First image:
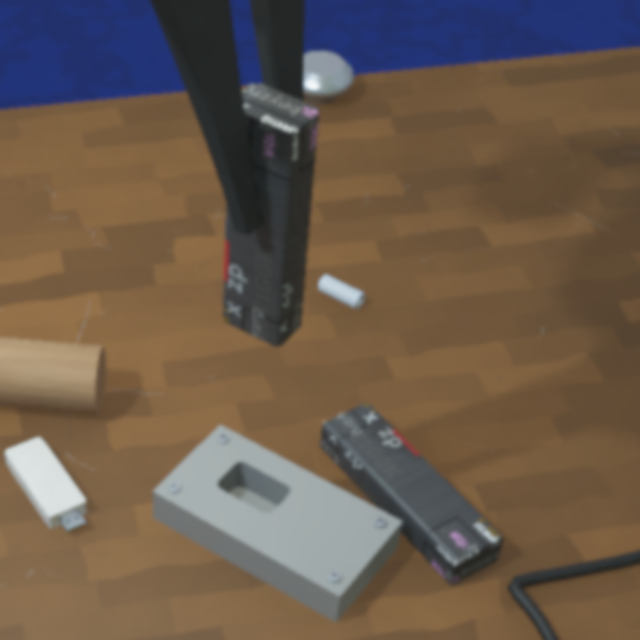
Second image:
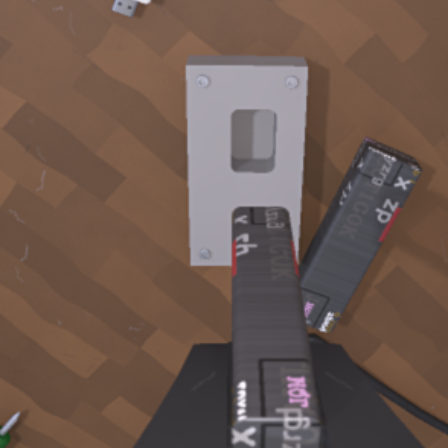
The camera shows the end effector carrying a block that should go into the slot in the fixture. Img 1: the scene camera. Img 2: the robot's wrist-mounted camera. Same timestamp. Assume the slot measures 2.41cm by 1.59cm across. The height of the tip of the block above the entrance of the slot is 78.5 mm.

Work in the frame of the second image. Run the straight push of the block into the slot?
Yes. It's lined up and straight, so guide it straight in.
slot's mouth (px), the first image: (254, 487)
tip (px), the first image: (261, 322)
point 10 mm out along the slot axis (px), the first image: (255, 468)
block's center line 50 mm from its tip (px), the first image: (269, 192)
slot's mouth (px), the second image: (253, 141)
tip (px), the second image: (259, 245)
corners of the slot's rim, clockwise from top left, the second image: (230, 109), (276, 109), (274, 172), (230, 172)
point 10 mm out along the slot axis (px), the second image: (254, 151)
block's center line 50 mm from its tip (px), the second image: (268, 365)
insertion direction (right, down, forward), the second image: [0.00, -0.58, 0.81]
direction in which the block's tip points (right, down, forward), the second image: [0.00, -0.58, 0.81]
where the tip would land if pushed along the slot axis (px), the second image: (251, 140)
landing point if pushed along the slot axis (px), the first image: (252, 487)
